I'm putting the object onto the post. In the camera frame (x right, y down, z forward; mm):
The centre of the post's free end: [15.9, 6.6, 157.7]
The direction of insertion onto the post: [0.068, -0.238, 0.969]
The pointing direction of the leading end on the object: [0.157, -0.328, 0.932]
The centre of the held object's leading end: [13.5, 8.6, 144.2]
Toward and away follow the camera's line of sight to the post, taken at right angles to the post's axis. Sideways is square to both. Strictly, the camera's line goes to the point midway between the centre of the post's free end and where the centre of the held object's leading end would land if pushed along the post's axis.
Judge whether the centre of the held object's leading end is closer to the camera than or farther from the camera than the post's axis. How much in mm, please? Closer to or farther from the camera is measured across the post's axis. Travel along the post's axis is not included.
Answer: Closer, 1 mm
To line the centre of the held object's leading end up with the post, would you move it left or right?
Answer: Right
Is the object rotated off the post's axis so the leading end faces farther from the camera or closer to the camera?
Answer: Closer
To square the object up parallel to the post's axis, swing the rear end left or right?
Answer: Right
